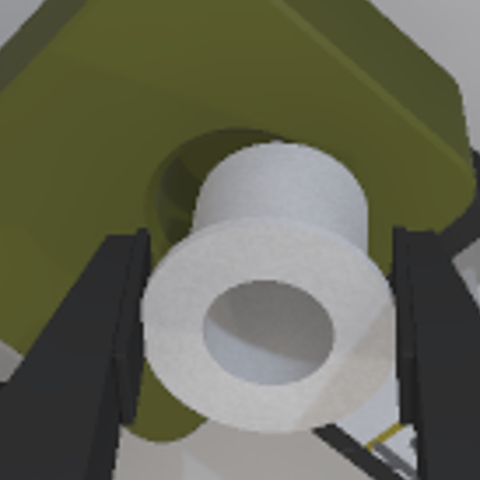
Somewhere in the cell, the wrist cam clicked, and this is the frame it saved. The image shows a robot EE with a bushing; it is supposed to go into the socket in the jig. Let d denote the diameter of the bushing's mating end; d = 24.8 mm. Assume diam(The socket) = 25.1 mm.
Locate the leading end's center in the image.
(281, 217)

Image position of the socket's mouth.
(241, 213)

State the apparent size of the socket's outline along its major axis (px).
173 px

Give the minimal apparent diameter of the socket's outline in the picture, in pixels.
145 px

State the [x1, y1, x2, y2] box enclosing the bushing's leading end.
[196, 143, 367, 286]

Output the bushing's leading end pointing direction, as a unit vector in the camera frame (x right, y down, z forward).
[0.10, -0.56, 0.82]

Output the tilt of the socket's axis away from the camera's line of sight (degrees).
33°

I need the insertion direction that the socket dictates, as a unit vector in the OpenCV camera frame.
[0.06, -0.56, 0.83]

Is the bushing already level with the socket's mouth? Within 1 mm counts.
yes

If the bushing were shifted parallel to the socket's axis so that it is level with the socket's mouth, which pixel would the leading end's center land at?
(282, 214)

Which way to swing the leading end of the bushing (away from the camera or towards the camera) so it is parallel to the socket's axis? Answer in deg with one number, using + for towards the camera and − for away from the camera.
0

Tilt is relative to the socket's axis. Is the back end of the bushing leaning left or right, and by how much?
Left, 2°

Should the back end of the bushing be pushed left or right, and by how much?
Right, 2°

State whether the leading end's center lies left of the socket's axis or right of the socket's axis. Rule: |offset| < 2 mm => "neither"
right

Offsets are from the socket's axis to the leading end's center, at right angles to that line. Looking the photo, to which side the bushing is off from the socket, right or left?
Right

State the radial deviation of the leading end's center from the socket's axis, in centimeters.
0.6 cm
